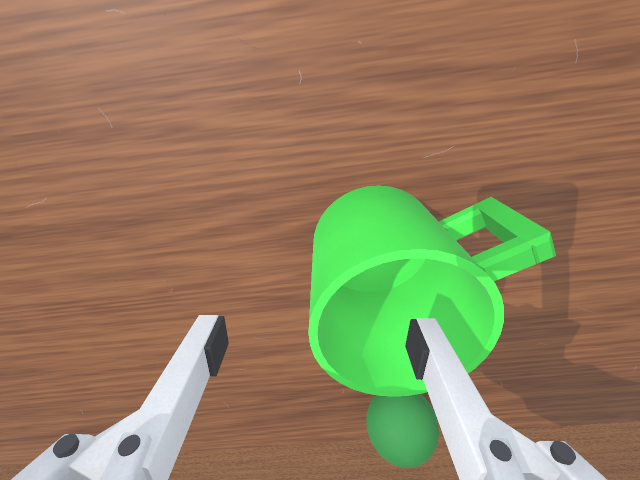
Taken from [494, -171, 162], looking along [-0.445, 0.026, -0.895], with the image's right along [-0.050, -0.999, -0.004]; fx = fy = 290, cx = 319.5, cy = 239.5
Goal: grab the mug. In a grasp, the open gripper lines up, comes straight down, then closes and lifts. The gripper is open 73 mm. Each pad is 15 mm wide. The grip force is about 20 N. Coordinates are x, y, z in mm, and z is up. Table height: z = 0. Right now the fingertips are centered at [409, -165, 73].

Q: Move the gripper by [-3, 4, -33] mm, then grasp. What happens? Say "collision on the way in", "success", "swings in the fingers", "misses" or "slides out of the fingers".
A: success

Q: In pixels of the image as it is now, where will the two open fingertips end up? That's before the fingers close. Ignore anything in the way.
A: [240, 287] and [382, 289]
